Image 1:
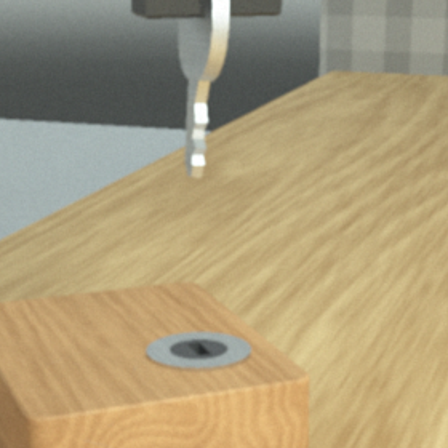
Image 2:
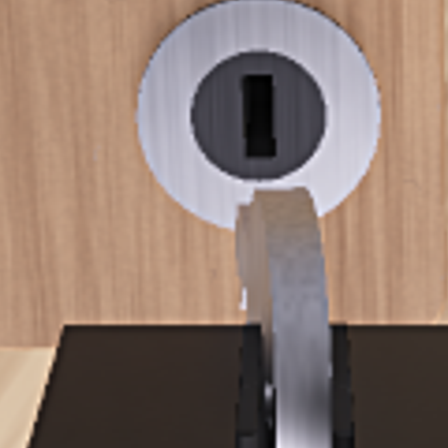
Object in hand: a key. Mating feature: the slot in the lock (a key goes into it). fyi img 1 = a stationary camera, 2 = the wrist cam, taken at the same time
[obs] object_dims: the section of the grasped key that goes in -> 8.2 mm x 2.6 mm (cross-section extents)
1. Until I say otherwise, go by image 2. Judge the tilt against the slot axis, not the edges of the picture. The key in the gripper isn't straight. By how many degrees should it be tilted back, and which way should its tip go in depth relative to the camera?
4°, tip toward the camera
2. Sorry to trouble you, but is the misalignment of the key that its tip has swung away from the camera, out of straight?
Yes
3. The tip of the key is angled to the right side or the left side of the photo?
It is angled to the left side.
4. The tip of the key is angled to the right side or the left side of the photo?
It is angled to the left side.
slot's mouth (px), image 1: (198, 349)
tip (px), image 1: (194, 176)
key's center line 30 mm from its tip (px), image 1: (201, 42)
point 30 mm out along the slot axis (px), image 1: (196, 228)
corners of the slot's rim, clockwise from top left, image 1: (186, 344), (199, 342), (211, 354), (198, 355)
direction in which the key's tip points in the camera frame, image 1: [-0.07, 0.96, 0.28]
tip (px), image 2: (250, 240)
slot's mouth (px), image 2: (258, 116)
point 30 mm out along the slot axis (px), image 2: (253, 205)
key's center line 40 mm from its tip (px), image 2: (294, 402)
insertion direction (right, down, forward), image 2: [0.00, -0.28, 0.96]
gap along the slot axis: 42.2 mm
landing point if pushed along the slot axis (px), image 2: (258, 109)
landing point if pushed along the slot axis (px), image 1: (197, 348)
